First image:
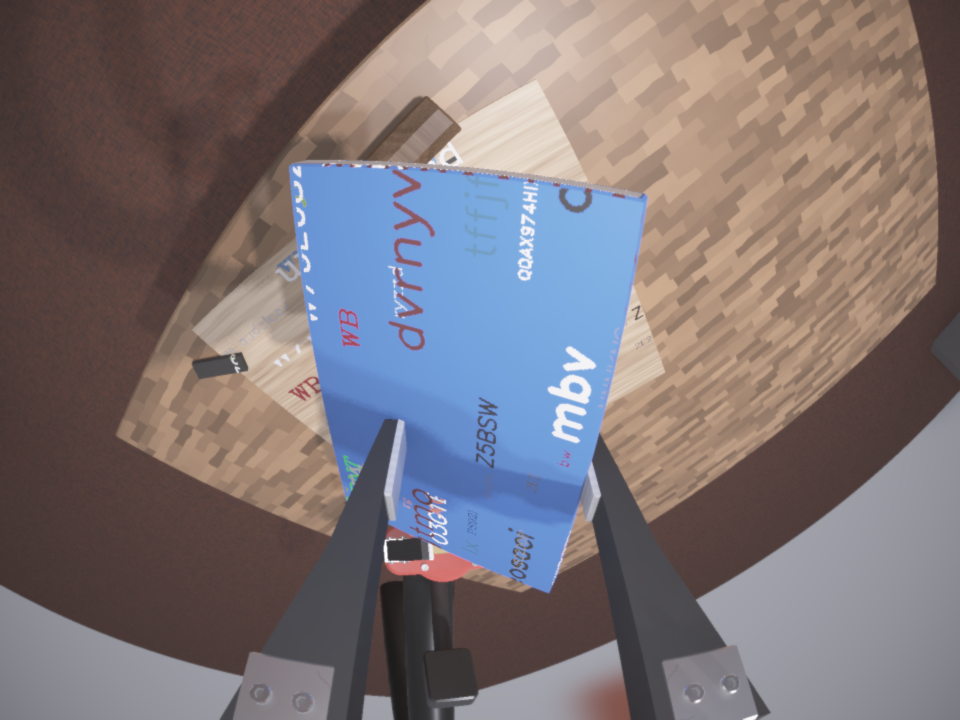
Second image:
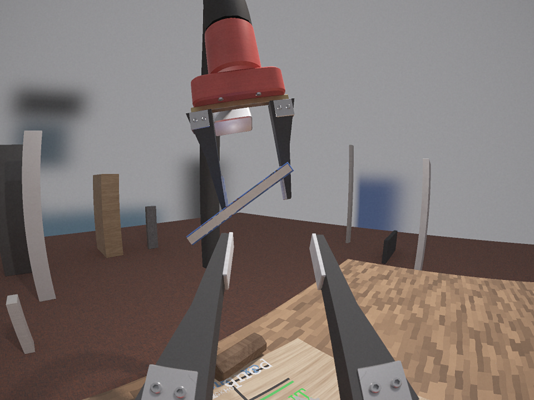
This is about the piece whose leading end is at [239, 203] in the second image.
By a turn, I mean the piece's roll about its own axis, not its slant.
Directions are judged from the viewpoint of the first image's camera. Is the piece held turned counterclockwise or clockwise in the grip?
Clockwise

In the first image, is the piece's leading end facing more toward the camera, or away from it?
Away
